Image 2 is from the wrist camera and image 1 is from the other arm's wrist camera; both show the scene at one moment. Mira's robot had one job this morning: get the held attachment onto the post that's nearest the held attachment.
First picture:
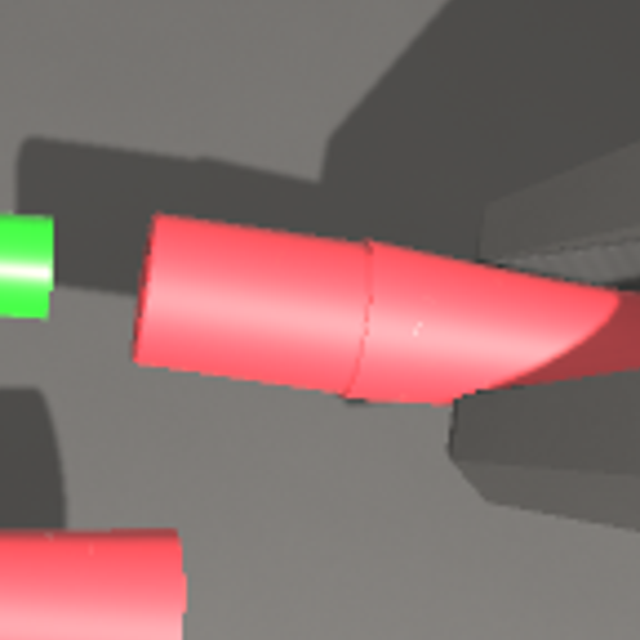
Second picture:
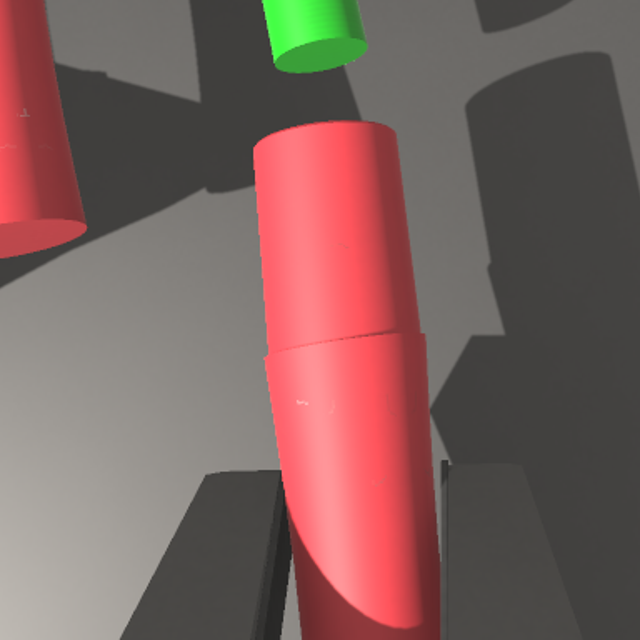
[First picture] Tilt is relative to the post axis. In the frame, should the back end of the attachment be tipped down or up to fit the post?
up

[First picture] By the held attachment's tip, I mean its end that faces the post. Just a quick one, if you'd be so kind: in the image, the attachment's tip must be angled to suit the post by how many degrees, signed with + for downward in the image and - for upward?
+4°

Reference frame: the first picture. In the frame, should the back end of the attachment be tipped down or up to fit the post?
up

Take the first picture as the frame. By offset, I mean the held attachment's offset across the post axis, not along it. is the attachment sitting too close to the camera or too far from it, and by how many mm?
too close to the camera, 0.7 mm

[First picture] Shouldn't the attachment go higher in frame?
Yes

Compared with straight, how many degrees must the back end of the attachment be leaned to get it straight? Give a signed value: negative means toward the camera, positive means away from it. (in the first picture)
+4°

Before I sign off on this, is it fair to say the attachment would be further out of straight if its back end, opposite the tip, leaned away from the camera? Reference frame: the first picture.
No
